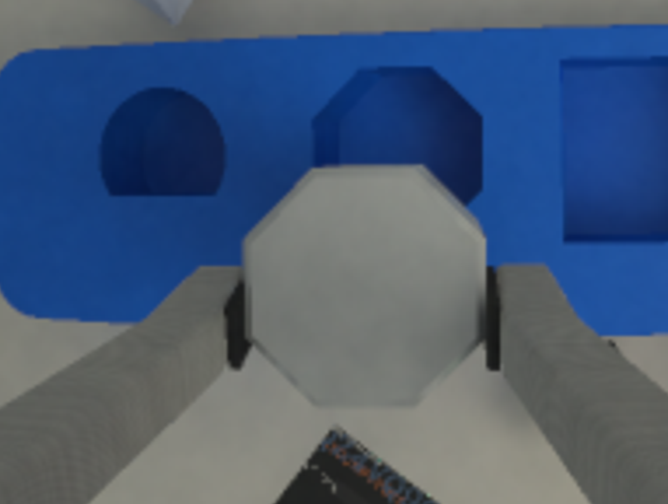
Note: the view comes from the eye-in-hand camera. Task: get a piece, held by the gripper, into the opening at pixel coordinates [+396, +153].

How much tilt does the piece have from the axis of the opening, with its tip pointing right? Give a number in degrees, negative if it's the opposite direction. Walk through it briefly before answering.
Tip at x=384, y=254
30 mm back along its center line: x=373, y=273
If it were straight, that would be at x=346, y=273
The difference has a component of 26.3 px right
At about 6.35 px/mm, that's 26.3 / 6.35 = 4.1 mm
Its tail end leans asin(4.1 / 30) = 8° that way, so its tip points left
So: -8
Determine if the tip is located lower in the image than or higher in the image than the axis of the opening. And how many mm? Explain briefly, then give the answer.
Tip at x=384, y=254, opening at x=396, y=153
Gap along the axis ≈ 11.2 mm
Pushed straight in, it lands at x=396, y=249
Its miss has a component of 95.6 px down in the image
Scale that way ≈ 5.18 px/mm
Offset = 95.6 / 5.18 = 18.5 mm
So: 18.5 mm lower
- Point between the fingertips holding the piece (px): x=370, y=295
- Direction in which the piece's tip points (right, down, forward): [0.08, 0.02, 1.00]
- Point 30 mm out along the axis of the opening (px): x=362, y=153
